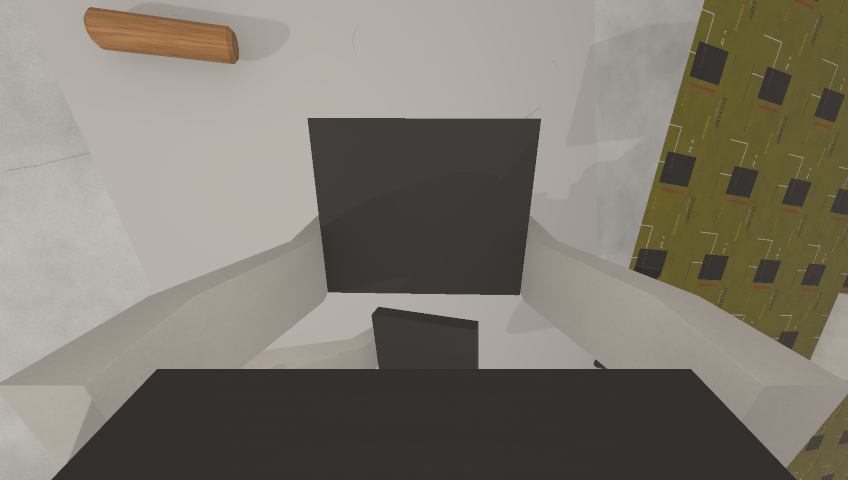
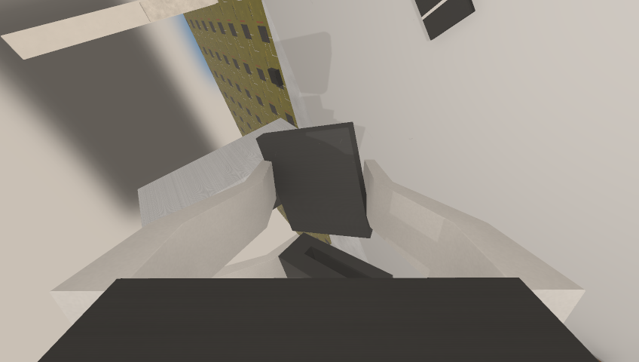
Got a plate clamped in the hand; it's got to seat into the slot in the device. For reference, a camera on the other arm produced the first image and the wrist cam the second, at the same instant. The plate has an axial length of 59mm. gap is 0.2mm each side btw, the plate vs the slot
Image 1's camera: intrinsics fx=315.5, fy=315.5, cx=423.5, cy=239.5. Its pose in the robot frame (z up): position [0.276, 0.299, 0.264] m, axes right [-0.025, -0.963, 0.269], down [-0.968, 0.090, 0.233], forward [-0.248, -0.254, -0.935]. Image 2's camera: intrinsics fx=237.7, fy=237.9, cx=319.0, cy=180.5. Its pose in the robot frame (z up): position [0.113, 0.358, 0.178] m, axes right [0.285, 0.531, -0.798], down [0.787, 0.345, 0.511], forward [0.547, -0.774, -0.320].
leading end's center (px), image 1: [422, 317]
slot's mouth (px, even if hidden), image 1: [414, 276]
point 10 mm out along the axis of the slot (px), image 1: [414, 298]
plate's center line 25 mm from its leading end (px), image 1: [426, 363]
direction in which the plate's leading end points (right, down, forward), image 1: [-0.06, -0.94, -0.35]
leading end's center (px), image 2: [330, 230]
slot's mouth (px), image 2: [336, 265]
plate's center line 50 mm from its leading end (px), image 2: [306, 148]
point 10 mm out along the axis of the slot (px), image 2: [333, 253]
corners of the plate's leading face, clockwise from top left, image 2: [297, 223], [373, 229], [370, 238], [292, 231]
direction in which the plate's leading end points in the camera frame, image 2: [0.25, 0.85, 0.47]
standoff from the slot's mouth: 22.1 mm
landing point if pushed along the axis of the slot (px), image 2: [336, 256]
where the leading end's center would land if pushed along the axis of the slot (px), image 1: [423, 271]

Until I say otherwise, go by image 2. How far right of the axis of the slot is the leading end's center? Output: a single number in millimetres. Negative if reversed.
1.5

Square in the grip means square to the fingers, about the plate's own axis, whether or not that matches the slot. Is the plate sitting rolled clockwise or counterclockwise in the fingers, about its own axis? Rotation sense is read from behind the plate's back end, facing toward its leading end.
clockwise

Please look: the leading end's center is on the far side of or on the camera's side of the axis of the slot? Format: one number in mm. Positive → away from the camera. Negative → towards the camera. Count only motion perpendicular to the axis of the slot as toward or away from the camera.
5.9

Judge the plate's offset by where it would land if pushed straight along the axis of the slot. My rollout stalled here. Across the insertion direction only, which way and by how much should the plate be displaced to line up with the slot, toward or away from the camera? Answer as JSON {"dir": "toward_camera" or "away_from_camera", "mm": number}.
{"dir": "toward_camera", "mm": 5.9}

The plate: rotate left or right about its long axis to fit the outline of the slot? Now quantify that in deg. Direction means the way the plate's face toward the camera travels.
left, 18 deg

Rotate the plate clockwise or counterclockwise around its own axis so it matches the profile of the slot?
clockwise

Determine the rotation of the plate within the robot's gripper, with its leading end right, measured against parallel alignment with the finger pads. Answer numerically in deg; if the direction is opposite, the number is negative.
14

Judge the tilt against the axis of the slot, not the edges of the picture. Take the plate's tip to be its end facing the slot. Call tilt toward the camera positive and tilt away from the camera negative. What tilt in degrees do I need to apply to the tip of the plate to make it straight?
-3°

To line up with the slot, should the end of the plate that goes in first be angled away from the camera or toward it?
away
